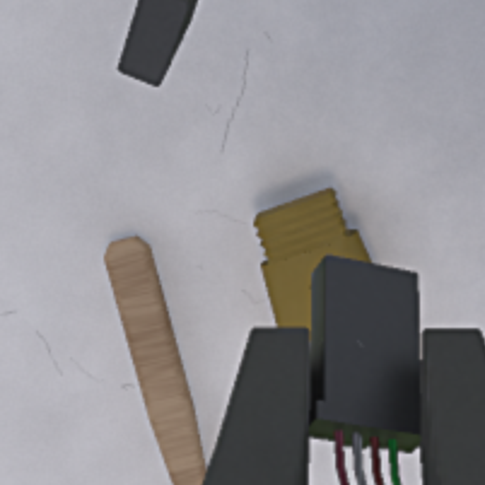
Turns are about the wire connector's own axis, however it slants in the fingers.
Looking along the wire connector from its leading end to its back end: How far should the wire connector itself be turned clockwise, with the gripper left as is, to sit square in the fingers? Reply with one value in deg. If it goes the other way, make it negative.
21
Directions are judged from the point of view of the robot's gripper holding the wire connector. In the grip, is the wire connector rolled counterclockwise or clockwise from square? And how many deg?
21° clockwise
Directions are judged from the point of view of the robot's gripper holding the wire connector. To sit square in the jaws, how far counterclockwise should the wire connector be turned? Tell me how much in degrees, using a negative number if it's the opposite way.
21
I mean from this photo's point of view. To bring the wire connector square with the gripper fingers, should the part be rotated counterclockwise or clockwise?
counterclockwise
